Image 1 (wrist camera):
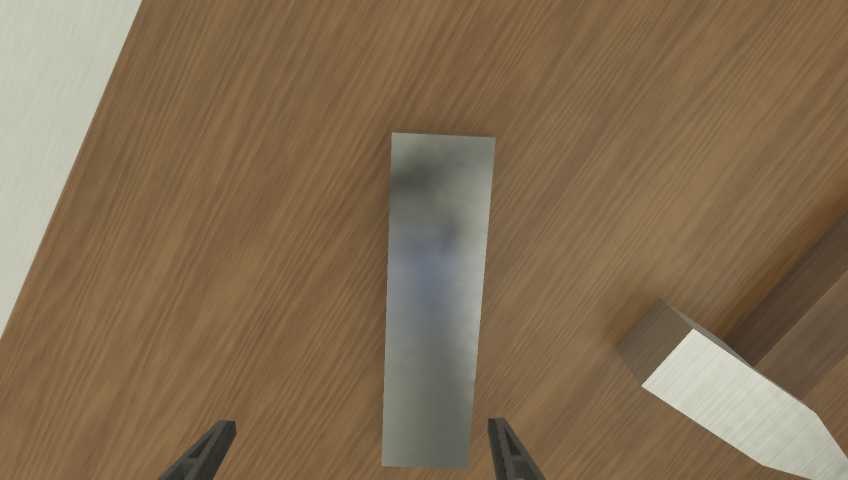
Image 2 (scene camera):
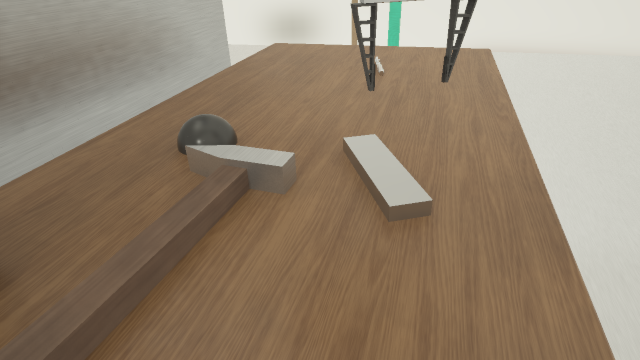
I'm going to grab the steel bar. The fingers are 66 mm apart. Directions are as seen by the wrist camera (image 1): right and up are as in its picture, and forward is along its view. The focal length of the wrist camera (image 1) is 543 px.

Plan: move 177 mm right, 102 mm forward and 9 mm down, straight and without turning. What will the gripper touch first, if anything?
The hammer

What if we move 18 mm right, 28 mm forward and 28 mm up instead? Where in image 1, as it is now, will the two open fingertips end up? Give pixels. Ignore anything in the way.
(323, 308) and (533, 306)

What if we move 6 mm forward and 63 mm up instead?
(243, 187) and (485, 185)

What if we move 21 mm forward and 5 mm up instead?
(260, 385) and (479, 383)

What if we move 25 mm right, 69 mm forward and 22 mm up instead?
(361, 308) and (531, 306)
